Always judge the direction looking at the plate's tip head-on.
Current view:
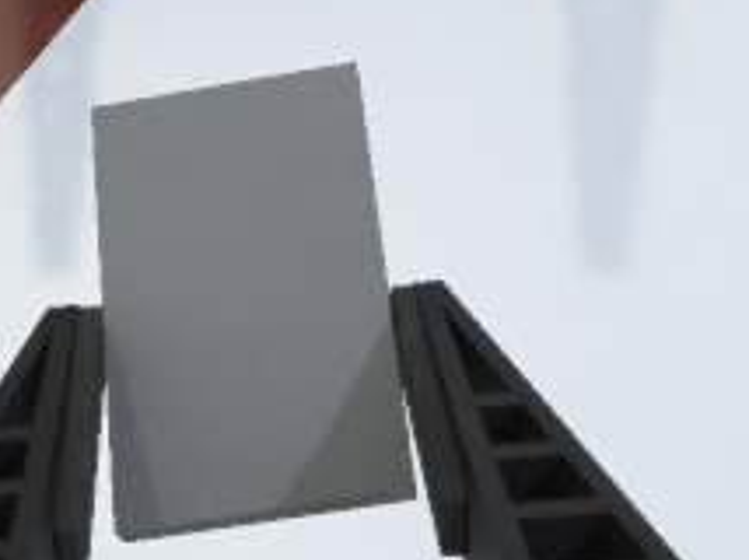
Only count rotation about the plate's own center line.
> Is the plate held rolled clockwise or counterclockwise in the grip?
clockwise
